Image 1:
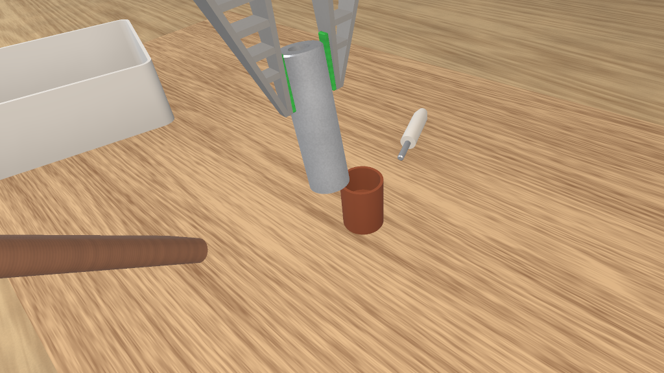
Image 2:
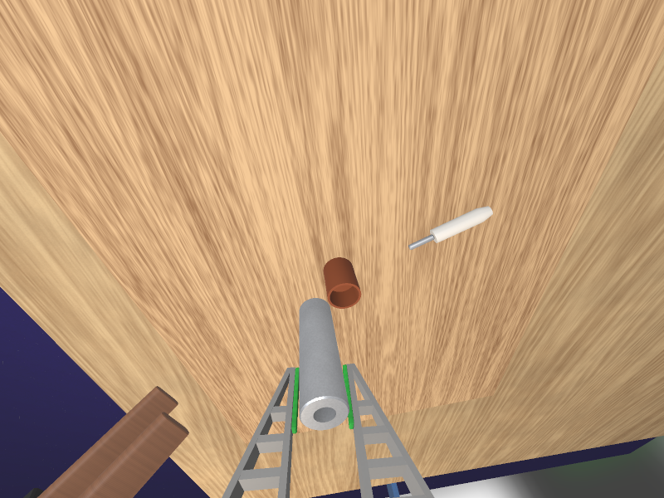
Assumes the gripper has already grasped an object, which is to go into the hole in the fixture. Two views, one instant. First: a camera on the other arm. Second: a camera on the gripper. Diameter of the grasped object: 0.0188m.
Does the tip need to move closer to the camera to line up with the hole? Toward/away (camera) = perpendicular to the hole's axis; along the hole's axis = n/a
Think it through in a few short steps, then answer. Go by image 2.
Image 2: tip at (315, 311), hole at (344, 296)
Image 1: tip at (329, 182), hole at (361, 179)
Let g be the gap along the axis, d the offset away from image 2's camera, and s the offset to the right in image 2
s ≈ -19.5 mm
In image 2 it looks 4.5 mm out along the axis: 0.7 g + 0.71 d + 0.06 s = 4.5
In image 1 it looks -0.3 mm out along the axis: 0.77 g - 0.43 d + 0.48 s = -0.3
Solving: g = 10.5 mm, d = -2.3 mm
Final answer: No

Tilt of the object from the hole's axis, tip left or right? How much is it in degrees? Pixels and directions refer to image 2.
Left, 1 deg

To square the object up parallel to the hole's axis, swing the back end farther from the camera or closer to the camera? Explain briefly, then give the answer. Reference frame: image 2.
If it were straight, the object would be seen about 46° from end-on
It's seen about 37° from end-on
Its back end leans 46 - 37 = 9° closer to the camera, so its tip points farther from the camera
Final answer: Farther

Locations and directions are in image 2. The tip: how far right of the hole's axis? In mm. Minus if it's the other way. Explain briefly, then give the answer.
Tip at (315, 311), hole at (344, 296)
Gap along the axis ≈ 10.5 mm
Pushed straight in, it lands at (313, 298)
Its miss has a component of 30.5 px left
Scale that way ≈ 1.56 px/mm
Offset = 30.5 / 1.56 = 19.6 mm
Final answer: -19.6

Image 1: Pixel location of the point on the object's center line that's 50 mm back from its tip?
(305, 78)

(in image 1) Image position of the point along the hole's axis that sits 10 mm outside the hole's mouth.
(360, 164)

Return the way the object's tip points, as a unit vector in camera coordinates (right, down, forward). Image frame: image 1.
[0.19, 0.82, 0.54]

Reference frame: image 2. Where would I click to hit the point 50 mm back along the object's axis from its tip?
(322, 385)

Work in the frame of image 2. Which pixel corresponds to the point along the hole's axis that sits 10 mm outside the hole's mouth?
(347, 307)

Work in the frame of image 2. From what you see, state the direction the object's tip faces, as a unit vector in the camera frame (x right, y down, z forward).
[-0.12, -0.40, 0.91]

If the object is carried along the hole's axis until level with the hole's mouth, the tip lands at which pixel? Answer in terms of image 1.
(331, 198)

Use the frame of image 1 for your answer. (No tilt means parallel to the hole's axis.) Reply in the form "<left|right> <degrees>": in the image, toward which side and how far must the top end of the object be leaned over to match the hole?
right 6

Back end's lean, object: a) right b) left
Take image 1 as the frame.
b
